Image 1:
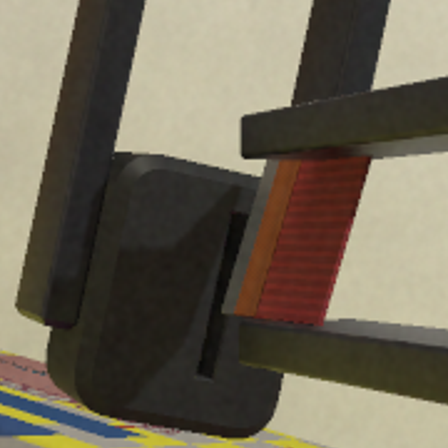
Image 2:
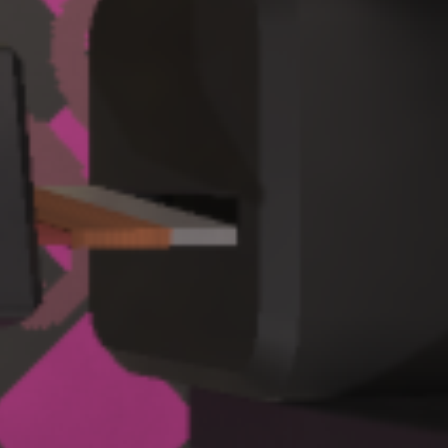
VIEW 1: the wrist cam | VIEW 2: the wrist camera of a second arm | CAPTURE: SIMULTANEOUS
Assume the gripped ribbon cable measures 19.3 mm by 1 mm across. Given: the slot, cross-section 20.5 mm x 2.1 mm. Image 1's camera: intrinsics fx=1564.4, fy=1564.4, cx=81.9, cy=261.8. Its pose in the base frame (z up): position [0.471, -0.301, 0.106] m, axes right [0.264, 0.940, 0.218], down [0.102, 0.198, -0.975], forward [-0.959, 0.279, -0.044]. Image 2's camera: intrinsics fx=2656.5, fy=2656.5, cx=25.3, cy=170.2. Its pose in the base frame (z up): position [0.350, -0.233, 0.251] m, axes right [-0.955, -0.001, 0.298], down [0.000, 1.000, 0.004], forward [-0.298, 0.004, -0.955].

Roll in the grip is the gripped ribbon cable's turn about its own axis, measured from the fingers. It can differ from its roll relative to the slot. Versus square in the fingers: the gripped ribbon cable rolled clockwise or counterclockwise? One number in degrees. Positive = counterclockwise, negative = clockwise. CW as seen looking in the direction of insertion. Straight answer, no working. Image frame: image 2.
-18

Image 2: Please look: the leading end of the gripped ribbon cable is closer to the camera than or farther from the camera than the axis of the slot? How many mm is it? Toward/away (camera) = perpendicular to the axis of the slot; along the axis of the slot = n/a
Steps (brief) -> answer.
Image 2: leading end at [162, 213], slot at [172, 211]
Image 1: leading end at [247, 236], slot at [223, 296]
Let g be the gap along the axis, d the offset away from image 2's camera, and s the offset downward in image 2
s ≈ 0.1 mm
In image 2 it looks 0.6 mm out along the axis: 0.93 g + 0.36 d = 0.6
In image 1 it looks -7.7 mm across the axis (down is positive): 0.99 d - 0.11 s = -7.7
Solving: g = 3.7 mm, d = -7.8 mm
So: closer, 7.8 mm

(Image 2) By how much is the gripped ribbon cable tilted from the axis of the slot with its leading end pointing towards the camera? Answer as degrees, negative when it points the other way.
-4

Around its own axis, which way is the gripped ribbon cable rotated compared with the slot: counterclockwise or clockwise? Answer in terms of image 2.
clockwise

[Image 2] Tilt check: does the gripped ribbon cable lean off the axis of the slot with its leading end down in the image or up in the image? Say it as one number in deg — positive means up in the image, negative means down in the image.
1
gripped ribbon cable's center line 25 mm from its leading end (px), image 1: [341, 236]
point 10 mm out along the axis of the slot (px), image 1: [253, 306]
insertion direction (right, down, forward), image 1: [-0.27, -0.09, 0.96]
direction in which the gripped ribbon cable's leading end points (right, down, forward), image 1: [-0.29, -0.02, 0.96]
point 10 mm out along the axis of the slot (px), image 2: [18, 212]
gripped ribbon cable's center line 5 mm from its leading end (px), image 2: [84, 215]
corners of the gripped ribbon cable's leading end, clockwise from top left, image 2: [95, 186], [237, 227], [236, 244], [94, 201]
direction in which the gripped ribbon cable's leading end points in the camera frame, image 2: [0.92, -0.01, 0.38]
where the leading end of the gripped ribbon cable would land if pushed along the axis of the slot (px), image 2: [219, 213]
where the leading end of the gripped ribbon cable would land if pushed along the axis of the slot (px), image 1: [236, 234]

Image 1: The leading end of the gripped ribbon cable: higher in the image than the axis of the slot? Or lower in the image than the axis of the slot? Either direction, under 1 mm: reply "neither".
higher
